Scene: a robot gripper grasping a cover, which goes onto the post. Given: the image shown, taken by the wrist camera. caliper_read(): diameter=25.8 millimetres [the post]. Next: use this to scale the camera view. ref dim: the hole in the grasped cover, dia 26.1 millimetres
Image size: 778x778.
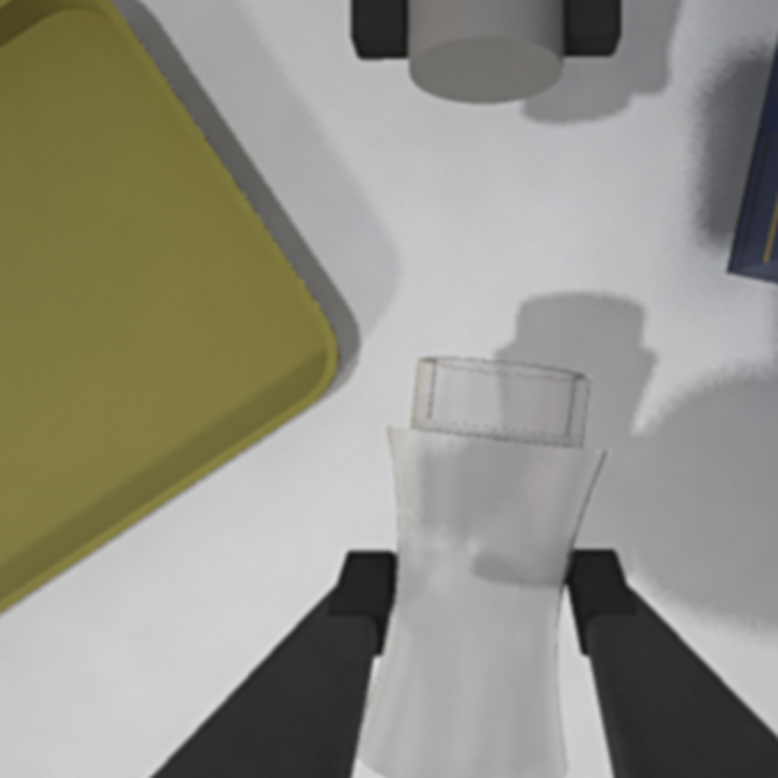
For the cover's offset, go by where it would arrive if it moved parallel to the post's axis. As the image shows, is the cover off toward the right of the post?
Yes

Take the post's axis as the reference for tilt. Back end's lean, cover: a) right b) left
b

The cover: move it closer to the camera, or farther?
Closer
